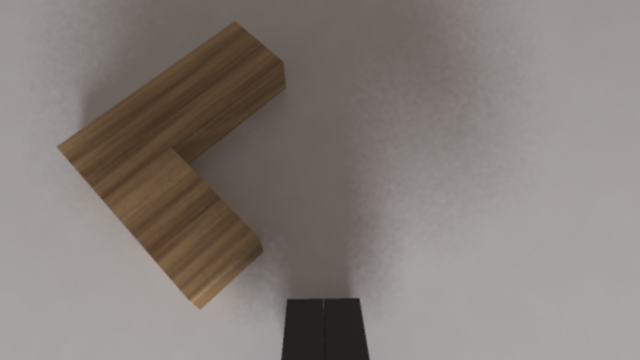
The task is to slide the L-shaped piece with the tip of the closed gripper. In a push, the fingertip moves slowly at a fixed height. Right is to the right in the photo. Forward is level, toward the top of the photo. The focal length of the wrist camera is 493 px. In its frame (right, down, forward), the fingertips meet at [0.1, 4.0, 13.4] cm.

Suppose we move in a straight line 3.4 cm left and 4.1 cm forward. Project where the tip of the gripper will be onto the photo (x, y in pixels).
[213, 188]

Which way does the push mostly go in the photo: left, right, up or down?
up

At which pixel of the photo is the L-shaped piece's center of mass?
[182, 152]

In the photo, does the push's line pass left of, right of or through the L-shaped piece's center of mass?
Through it

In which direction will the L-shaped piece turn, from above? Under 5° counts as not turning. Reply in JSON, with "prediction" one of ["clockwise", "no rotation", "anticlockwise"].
{"prediction": "no rotation"}
